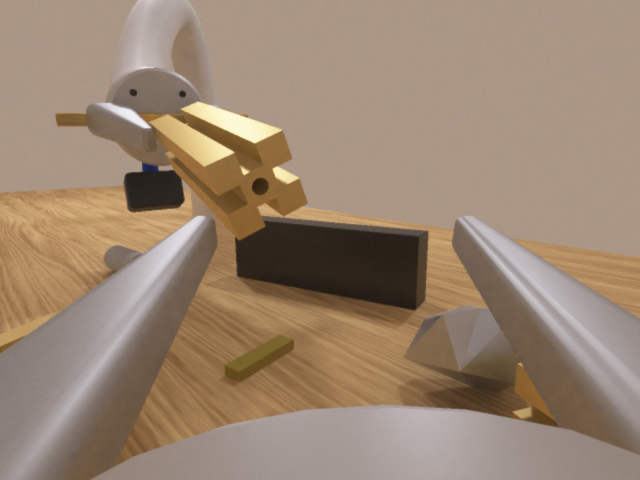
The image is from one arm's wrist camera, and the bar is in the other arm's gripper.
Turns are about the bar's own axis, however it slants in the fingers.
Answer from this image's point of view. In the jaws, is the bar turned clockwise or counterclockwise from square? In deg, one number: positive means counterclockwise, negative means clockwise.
22.3
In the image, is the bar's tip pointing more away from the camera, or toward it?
Toward
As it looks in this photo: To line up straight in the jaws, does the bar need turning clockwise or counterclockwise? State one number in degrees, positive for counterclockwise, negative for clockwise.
-22.3
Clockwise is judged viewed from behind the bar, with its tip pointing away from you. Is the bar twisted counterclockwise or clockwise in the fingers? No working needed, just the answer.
Clockwise
